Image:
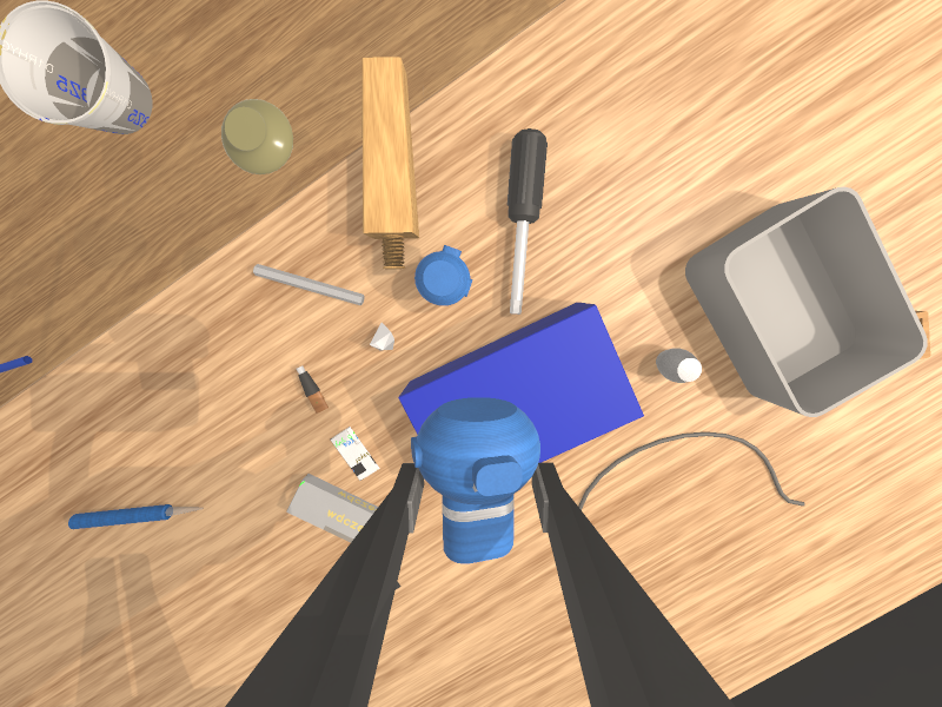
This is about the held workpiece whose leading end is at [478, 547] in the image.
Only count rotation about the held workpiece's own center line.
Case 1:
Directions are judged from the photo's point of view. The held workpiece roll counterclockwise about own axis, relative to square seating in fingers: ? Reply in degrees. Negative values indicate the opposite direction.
15
